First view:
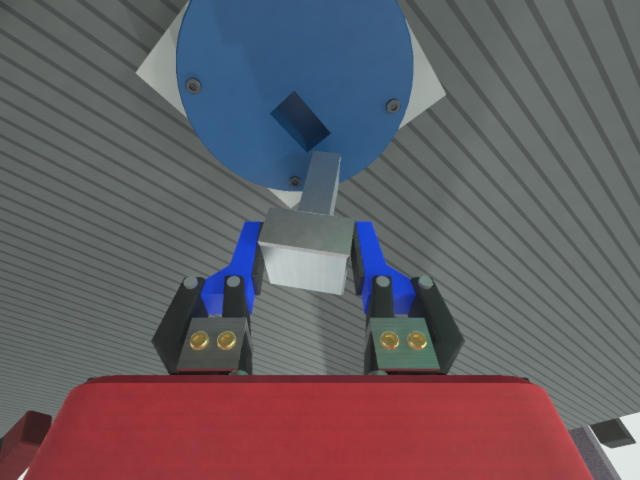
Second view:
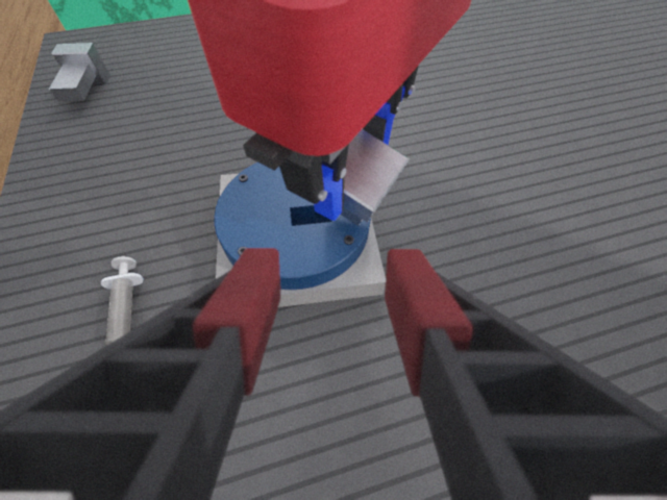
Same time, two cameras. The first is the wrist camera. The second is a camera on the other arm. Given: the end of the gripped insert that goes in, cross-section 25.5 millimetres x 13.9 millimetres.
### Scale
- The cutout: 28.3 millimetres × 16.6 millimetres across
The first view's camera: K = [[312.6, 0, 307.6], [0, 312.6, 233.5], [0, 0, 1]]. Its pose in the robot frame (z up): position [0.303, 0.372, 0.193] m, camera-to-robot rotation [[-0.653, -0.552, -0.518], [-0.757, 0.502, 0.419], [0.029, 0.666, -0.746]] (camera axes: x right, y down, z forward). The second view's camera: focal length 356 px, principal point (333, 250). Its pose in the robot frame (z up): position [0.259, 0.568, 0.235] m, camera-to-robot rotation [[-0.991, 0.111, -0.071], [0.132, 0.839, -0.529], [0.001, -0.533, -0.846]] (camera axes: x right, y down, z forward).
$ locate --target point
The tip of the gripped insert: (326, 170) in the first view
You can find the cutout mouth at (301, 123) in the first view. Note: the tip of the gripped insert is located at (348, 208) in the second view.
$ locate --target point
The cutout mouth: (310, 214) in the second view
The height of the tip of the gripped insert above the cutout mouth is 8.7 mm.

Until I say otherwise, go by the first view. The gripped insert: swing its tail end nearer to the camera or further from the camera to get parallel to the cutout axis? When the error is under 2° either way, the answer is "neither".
Nearer
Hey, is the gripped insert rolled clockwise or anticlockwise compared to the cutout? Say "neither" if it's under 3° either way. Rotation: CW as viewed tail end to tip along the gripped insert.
Clockwise
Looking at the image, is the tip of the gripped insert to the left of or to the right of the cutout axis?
Right
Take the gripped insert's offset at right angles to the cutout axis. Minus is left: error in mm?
10.8 mm
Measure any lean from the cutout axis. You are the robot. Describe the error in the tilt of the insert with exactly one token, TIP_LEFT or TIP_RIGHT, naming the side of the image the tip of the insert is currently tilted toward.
TIP_RIGHT
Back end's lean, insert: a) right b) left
b
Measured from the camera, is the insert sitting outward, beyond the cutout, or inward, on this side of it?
Outward
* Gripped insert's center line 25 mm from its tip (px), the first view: (318, 206)
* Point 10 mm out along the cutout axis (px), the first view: (301, 132)
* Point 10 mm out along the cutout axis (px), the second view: (309, 205)
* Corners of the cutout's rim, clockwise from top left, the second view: (289, 207), (329, 203), (332, 221), (291, 226)
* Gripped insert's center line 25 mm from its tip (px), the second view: (353, 193)
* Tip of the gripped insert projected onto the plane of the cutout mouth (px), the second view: (347, 216)
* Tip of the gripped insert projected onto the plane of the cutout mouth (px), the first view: (325, 162)
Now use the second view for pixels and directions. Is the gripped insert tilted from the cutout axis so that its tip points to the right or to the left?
Left
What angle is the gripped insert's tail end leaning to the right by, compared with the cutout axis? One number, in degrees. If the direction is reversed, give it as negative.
+4
